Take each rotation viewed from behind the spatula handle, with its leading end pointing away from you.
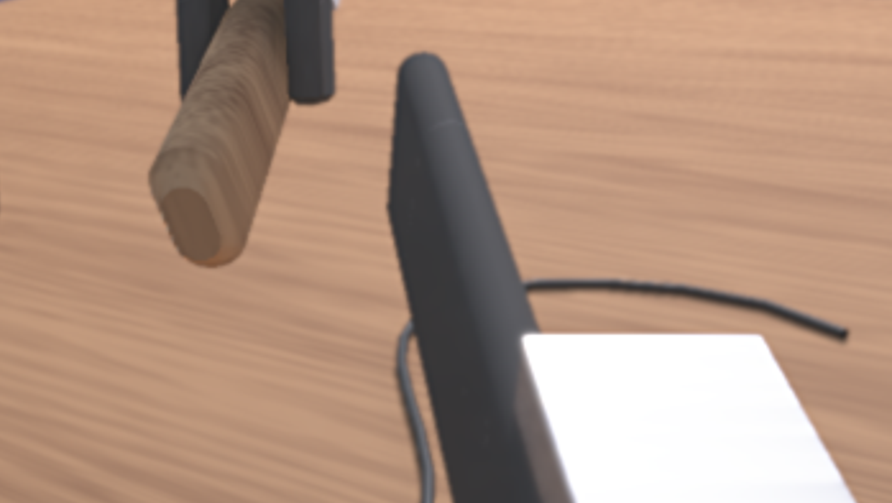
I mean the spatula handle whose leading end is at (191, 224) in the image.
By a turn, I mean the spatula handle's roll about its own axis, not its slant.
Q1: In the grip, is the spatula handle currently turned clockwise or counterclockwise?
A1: Clockwise
